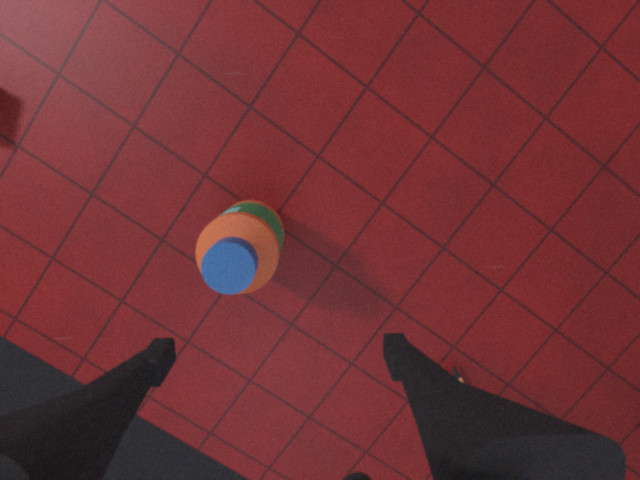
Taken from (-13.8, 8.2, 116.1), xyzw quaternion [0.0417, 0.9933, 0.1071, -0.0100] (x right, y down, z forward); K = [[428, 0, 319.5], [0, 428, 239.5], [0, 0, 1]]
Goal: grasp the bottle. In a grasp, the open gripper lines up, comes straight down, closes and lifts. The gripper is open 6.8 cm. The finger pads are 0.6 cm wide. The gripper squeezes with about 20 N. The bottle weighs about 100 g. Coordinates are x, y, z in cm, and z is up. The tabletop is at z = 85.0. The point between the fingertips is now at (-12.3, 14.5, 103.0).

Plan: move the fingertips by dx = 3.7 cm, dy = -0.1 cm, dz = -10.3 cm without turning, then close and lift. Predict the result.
It's held firmly, and lifts cleanly.

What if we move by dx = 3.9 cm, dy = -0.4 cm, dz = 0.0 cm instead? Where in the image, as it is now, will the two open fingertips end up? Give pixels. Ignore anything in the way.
(52, 349) and (263, 344)

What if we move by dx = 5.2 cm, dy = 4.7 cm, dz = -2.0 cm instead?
(76, 446) and (249, 441)

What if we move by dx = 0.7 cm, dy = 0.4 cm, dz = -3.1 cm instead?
(183, 325) and (353, 322)

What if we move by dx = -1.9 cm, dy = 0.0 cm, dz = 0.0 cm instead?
(233, 344) and (439, 339)
